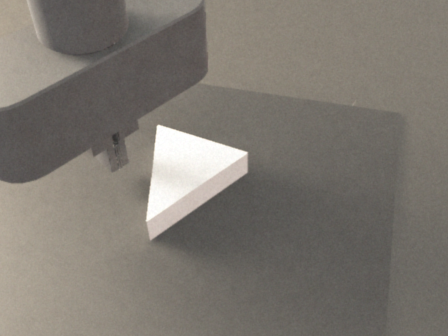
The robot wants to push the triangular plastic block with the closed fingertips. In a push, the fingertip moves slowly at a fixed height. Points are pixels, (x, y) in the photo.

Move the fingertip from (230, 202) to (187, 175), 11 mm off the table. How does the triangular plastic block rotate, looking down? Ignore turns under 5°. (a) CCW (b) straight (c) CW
b
